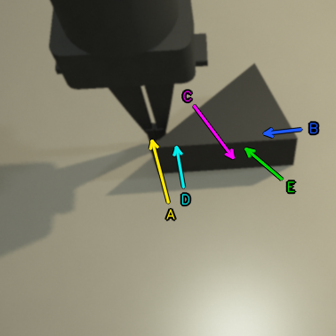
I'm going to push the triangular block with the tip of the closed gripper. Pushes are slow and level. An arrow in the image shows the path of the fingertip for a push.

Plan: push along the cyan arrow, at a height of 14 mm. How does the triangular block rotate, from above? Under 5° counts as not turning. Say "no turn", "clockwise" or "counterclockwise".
clockwise
